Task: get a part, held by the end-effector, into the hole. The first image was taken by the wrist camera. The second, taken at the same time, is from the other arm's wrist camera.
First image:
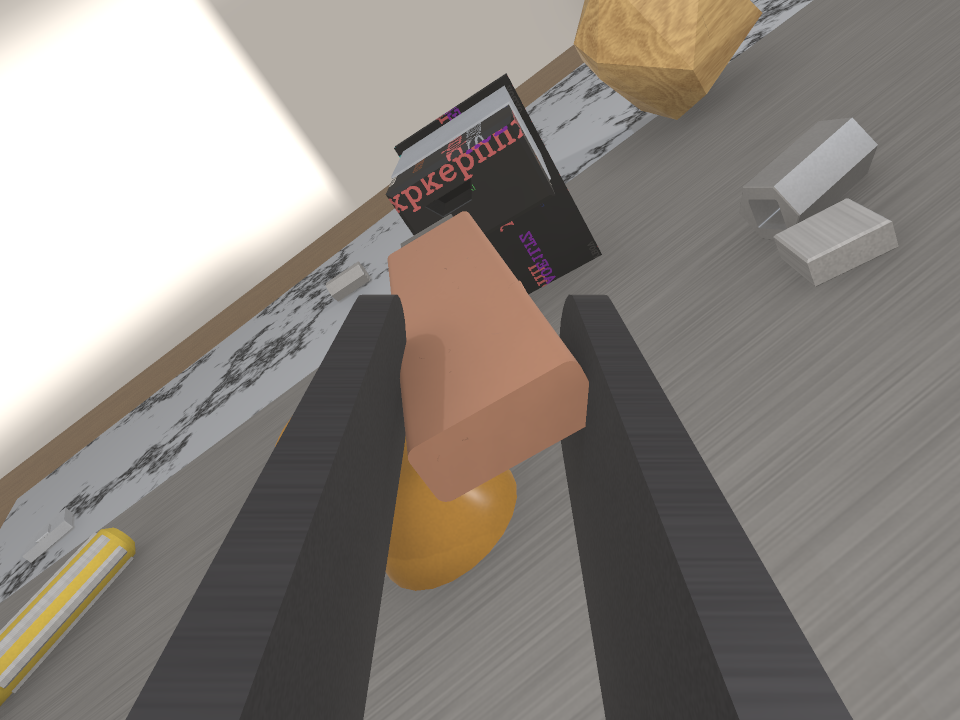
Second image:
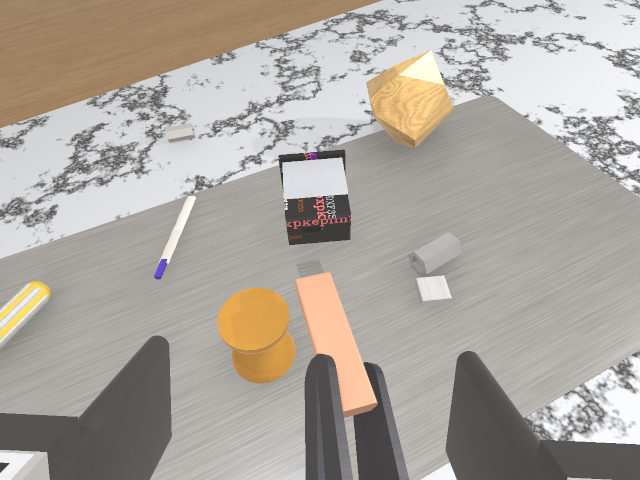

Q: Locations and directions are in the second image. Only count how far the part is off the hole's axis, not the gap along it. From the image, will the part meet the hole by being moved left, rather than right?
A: No
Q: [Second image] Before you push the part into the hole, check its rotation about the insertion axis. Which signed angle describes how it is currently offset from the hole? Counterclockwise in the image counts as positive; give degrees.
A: -3°
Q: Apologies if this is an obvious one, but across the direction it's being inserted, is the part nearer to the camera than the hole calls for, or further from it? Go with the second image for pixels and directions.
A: nearer
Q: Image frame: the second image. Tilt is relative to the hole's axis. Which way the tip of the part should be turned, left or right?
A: It should be turned to the right.
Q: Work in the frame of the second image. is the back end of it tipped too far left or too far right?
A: right
